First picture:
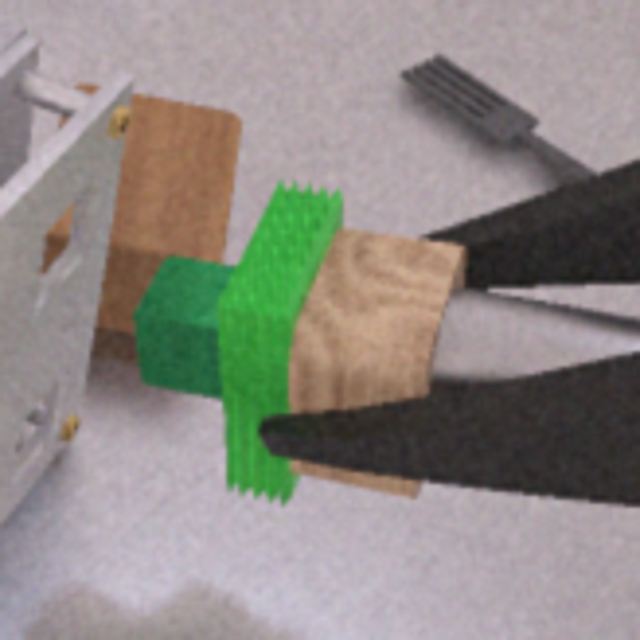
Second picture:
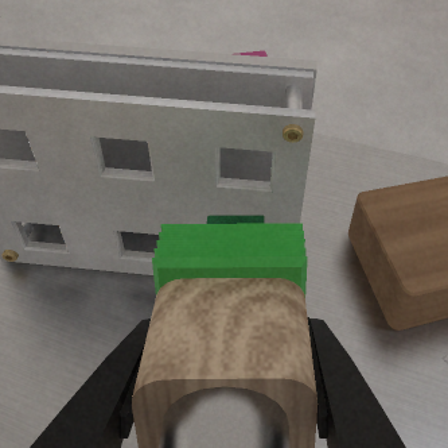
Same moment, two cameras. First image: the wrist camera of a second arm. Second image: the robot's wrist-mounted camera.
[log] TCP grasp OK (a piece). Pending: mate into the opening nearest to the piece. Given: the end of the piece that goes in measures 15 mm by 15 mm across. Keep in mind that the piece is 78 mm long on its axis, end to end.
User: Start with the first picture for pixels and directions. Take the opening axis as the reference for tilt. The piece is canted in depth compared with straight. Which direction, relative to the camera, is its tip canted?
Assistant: Away from the camera

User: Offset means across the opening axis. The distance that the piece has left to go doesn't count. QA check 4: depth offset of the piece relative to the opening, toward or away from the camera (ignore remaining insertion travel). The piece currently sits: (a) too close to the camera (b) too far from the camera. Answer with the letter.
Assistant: b

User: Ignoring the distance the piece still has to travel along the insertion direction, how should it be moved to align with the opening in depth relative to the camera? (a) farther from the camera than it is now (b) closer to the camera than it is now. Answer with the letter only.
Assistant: b

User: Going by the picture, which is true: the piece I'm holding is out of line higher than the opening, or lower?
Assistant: lower

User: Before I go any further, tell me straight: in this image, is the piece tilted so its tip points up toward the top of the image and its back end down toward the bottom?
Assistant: No
